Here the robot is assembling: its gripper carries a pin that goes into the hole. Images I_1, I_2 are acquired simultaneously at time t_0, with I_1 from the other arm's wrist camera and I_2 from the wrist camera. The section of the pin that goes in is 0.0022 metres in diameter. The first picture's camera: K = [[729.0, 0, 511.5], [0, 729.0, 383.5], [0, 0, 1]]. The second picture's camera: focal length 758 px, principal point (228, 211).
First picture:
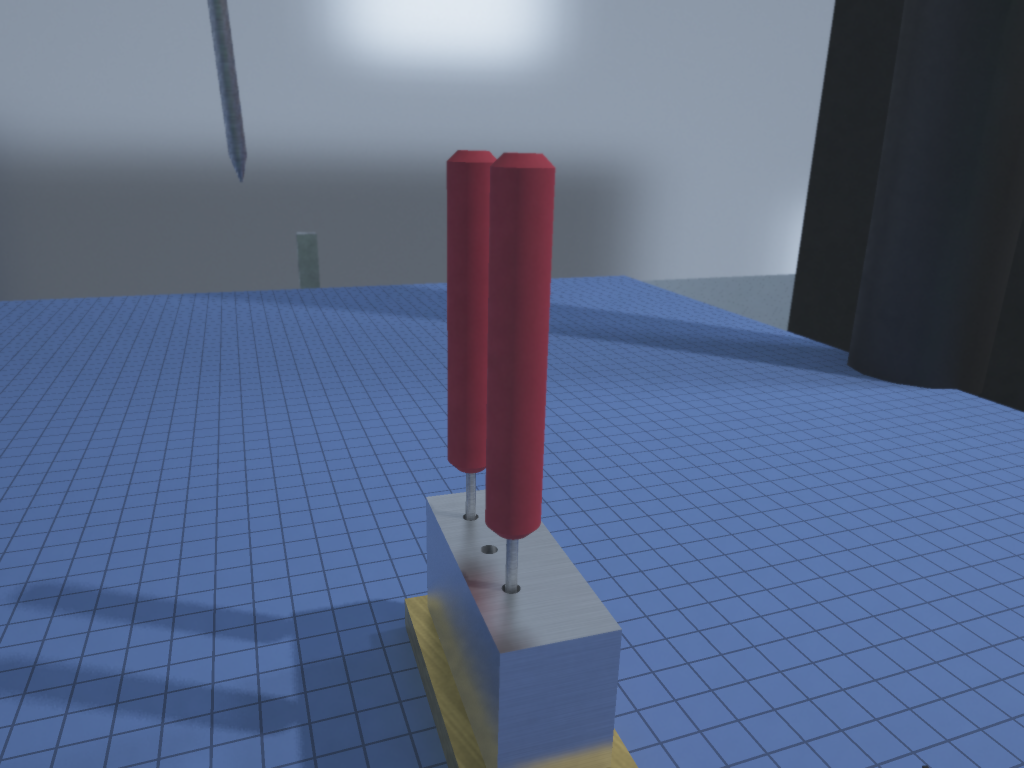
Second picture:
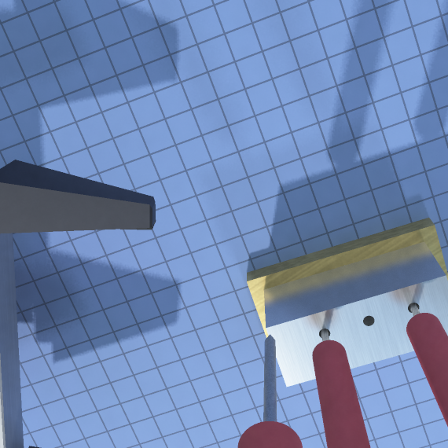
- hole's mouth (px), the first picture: (489, 549)
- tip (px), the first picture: (241, 182)
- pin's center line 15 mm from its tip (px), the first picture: (224, 51)
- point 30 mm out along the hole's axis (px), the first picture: (491, 407)
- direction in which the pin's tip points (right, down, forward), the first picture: [0.01, 0.94, 0.34]
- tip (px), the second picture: (270, 335)
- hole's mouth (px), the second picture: (368, 320)
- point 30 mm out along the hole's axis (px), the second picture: (386, 370)
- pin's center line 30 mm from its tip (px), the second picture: (270, 412)
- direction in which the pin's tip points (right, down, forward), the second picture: [0.05, -0.27, 0.96]
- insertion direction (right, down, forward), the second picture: [0.02, -0.31, 0.95]
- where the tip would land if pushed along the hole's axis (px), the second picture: (263, 222)
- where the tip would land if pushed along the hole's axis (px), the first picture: (283, 654)
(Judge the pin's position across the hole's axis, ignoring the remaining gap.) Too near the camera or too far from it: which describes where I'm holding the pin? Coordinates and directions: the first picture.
Too near the camera.
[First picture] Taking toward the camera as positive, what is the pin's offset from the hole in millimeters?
26.8 mm
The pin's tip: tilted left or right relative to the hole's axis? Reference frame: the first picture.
right
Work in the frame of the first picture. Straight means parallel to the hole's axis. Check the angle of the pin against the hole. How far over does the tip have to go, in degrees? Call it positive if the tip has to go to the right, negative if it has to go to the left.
-2°
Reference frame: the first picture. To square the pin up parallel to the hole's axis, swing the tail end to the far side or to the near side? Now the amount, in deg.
far side, 1 deg
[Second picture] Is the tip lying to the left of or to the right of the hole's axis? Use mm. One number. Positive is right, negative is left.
-24.0
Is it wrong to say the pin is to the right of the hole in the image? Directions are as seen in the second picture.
Yes
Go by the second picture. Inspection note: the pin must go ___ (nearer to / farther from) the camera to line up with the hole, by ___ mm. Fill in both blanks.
Farther from, 38.0 mm
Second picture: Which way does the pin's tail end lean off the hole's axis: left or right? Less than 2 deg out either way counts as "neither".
neither
